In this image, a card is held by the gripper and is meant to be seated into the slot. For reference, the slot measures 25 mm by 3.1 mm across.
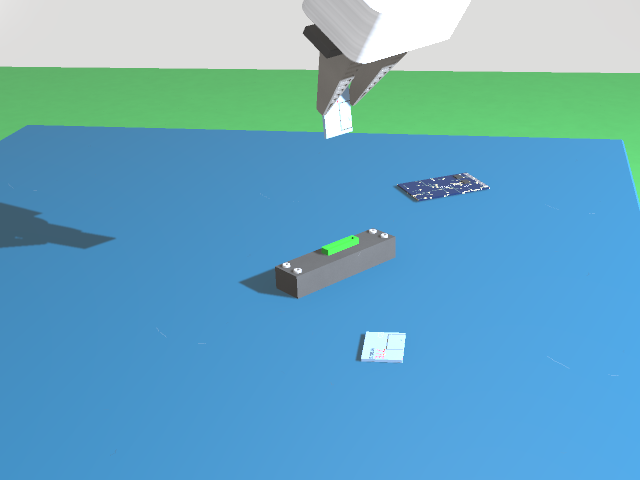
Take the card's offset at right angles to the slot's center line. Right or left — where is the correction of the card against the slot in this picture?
Left

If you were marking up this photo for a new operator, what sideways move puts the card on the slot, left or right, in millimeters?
Left, 1 mm

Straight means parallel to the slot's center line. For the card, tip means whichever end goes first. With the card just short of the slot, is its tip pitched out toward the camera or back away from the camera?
Out toward the camera

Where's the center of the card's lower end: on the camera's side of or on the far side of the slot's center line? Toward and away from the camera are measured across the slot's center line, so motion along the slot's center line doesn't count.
Camera's side

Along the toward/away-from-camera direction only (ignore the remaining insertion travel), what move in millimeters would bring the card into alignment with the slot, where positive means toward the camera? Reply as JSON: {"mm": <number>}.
{"mm": -19}

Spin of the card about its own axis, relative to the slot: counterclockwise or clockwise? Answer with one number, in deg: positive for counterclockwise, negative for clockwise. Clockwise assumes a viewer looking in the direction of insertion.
4

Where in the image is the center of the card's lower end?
(338, 134)

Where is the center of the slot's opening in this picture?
(340, 242)

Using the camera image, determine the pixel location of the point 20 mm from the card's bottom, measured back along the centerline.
(335, 104)

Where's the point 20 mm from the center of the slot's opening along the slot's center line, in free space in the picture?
(339, 216)

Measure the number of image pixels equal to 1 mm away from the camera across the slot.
0.6

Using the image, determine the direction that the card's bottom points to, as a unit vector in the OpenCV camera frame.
[0.10, 0.95, 0.30]

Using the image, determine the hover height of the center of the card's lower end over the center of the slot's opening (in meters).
0.084 m

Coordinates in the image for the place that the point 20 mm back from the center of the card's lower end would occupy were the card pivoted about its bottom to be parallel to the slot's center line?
(337, 104)

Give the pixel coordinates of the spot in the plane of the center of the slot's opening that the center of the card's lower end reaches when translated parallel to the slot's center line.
(342, 253)

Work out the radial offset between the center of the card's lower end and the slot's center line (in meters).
0.019 m
